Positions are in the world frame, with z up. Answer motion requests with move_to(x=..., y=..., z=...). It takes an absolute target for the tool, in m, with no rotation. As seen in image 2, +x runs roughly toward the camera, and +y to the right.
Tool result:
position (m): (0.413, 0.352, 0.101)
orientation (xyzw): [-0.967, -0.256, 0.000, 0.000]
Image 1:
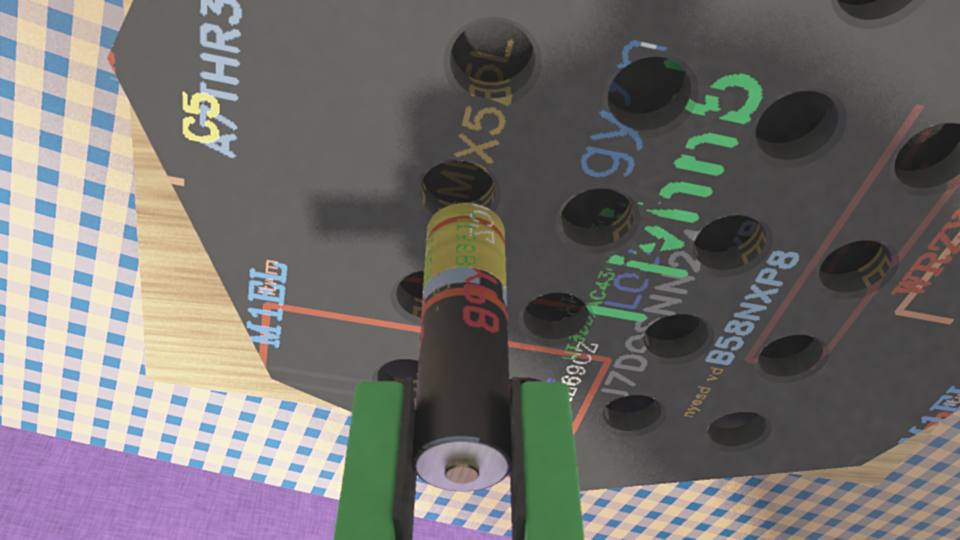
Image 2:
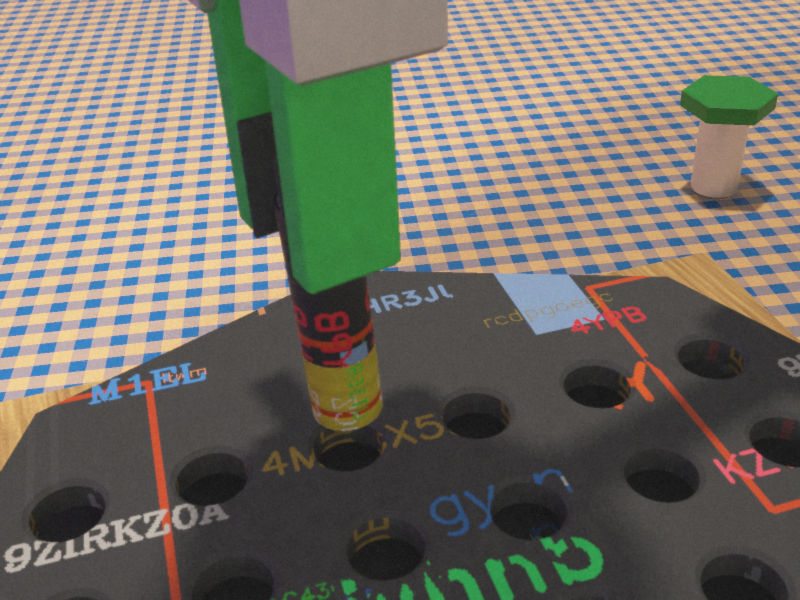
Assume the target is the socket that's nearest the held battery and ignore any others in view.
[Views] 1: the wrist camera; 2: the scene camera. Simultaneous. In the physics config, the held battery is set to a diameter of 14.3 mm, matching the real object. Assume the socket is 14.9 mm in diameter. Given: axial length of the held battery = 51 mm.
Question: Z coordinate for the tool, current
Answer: 0.101
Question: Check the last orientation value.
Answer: [-0.967, -0.256, 0.000, 0.000]
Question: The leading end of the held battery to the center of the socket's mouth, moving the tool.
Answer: move_to(x=0.411, y=0.351, z=0.090)
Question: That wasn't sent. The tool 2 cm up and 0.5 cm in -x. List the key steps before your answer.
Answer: Now at (0.413, 0.352, 0.101)
Move by (-0.005, 0.000, 0.020)
x: 0.413 - 0.005 = 0.408
y: 0.352 + 0.000 = 0.352
z: 0.101 + 0.020 = 0.121
Final answer: move_to(x=0.408, y=0.352, z=0.121)
